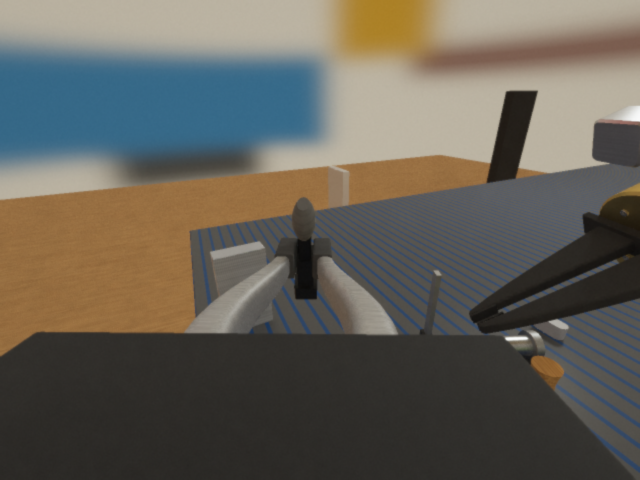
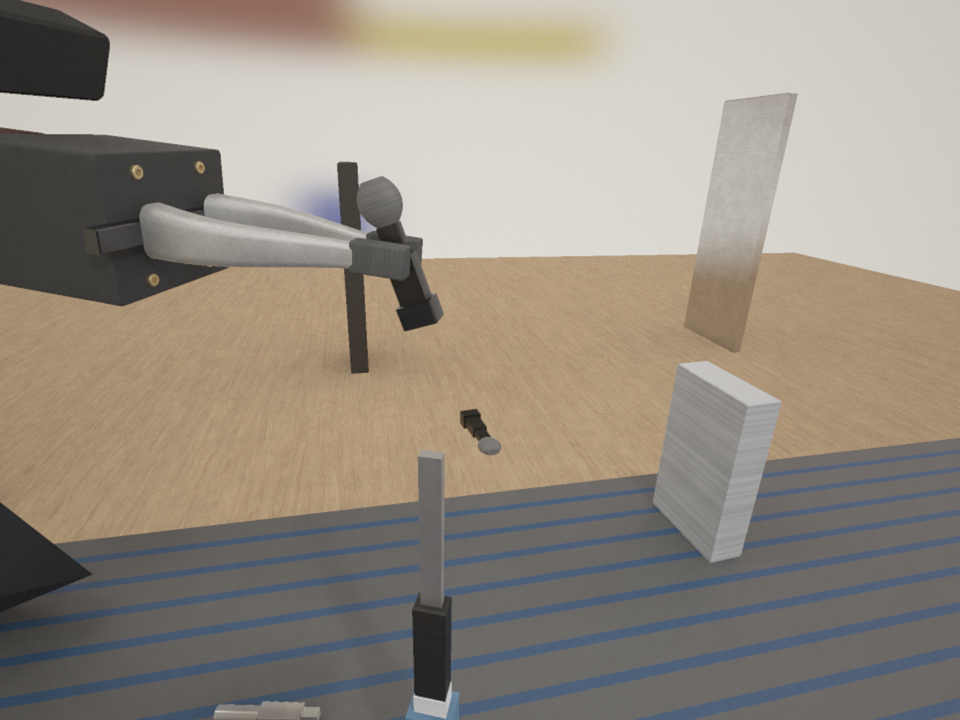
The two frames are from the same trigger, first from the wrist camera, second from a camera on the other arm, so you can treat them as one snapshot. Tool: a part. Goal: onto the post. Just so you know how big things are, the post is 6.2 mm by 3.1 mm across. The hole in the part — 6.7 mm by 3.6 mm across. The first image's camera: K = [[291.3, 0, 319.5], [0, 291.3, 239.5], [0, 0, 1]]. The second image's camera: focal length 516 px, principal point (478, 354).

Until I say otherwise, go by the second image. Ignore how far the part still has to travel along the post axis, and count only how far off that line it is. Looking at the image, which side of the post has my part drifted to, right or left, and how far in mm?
Left, 1.7 mm

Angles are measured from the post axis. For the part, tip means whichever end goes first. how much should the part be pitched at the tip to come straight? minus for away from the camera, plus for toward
-4°

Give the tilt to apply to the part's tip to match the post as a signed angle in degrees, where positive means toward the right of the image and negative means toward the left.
-19°

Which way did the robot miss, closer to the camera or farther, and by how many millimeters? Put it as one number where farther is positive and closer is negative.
+86.7 mm

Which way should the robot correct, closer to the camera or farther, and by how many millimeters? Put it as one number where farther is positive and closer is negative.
-86.7 mm
